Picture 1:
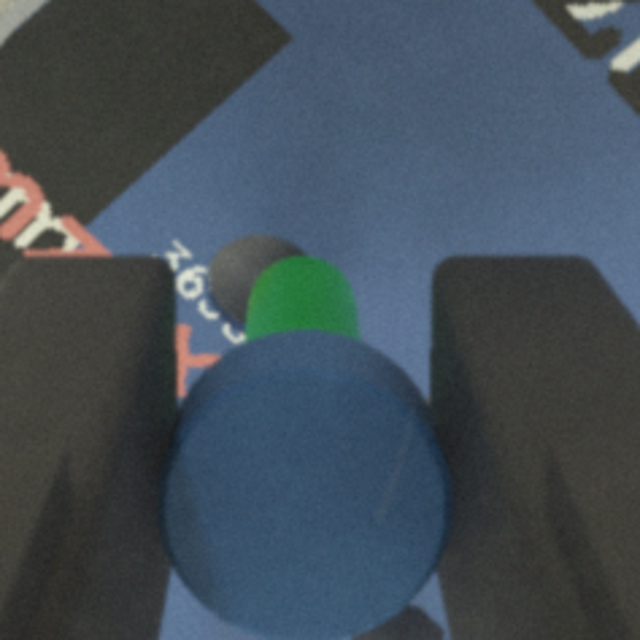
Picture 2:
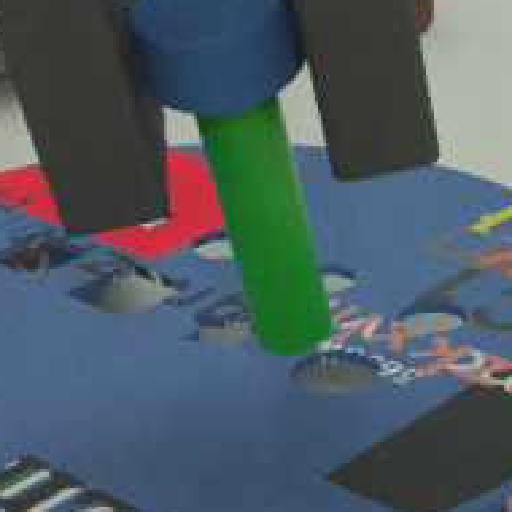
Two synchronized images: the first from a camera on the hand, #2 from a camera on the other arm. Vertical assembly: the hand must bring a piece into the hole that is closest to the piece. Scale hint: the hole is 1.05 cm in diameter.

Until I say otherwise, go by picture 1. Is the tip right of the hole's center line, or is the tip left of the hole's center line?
right
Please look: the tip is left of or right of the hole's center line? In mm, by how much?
right, 3.7 mm
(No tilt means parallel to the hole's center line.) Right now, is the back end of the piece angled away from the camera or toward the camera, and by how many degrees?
Toward the camera, 16.6 degrees
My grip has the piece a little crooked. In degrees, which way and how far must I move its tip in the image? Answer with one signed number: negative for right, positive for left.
-4.1°
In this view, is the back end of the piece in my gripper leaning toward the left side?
No
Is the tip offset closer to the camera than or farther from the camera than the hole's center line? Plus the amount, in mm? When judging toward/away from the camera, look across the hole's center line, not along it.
closer, 3.5 mm
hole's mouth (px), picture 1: (264, 288)
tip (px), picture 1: (302, 308)
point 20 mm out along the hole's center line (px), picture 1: (220, 410)
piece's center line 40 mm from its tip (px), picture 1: (304, 478)
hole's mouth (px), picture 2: (335, 371)
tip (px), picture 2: (294, 327)
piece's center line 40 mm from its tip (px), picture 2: (219, 39)
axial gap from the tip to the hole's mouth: 7.3 mm
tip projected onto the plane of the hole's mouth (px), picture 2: (297, 383)
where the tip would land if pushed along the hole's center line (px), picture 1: (315, 268)
